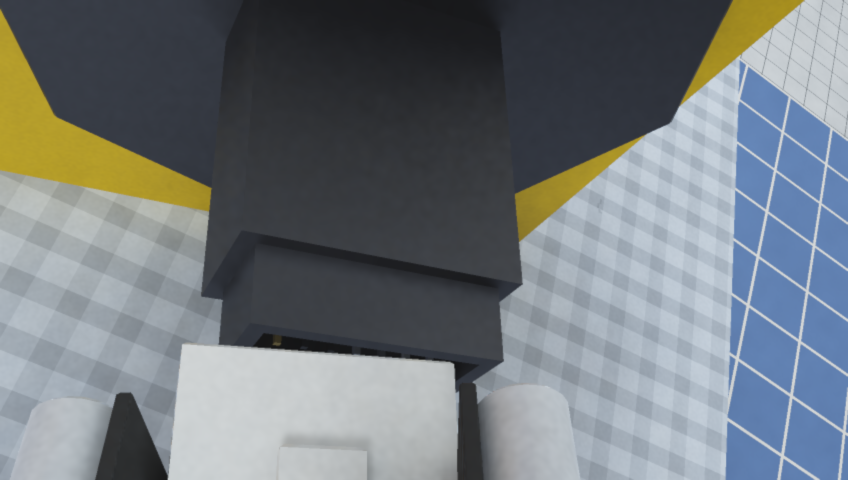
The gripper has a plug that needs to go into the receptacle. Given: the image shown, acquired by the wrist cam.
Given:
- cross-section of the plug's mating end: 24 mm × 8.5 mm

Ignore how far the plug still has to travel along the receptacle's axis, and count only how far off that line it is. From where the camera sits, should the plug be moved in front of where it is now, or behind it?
behind

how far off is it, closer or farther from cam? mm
closer, 12.9 mm

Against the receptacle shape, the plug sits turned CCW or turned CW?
CCW

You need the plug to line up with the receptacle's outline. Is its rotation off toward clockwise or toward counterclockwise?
It's off toward counterclockwise.

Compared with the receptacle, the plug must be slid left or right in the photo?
Right
